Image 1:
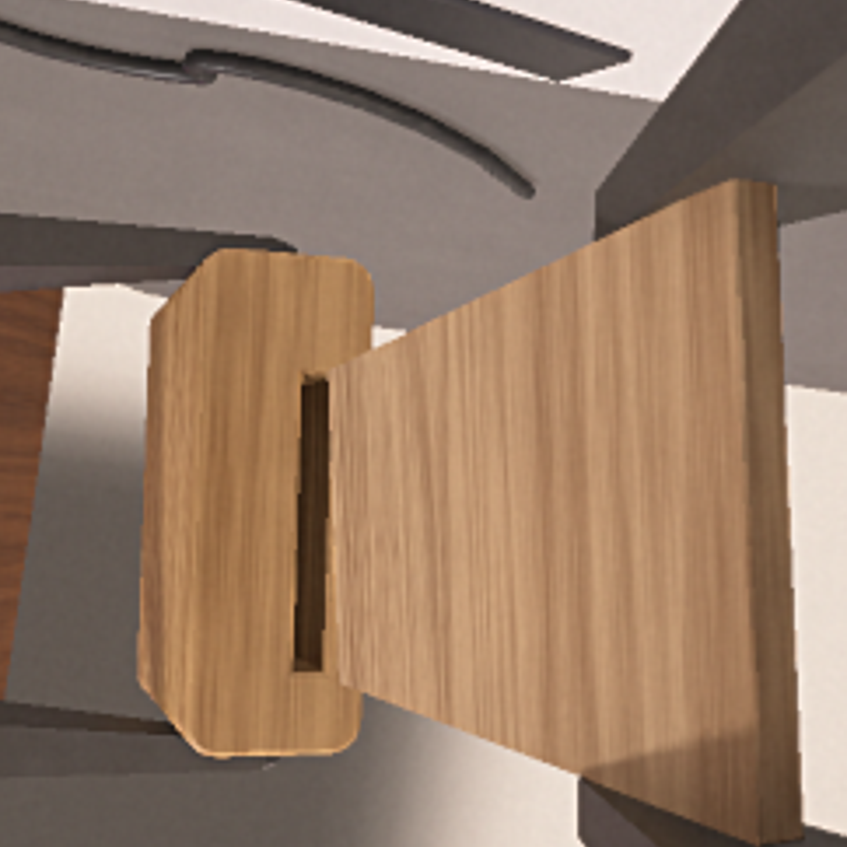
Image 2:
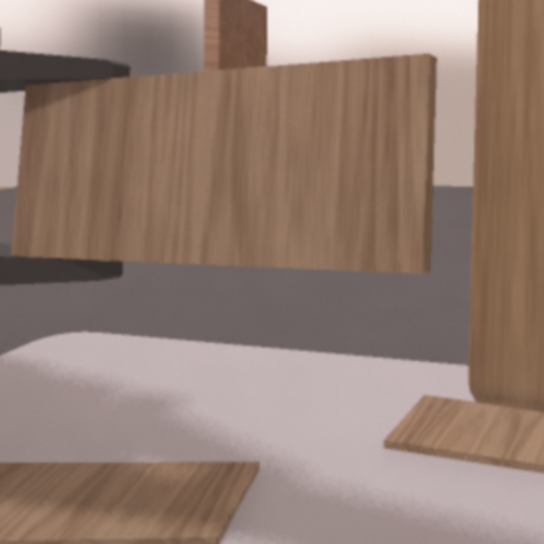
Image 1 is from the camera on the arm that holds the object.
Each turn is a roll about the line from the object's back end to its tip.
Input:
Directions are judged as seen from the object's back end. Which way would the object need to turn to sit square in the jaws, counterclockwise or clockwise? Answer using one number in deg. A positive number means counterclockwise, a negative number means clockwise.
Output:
-4

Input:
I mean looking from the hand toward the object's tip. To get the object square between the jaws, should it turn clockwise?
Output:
Yes

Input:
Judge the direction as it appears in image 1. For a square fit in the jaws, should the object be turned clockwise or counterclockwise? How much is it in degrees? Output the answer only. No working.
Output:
4° clockwise
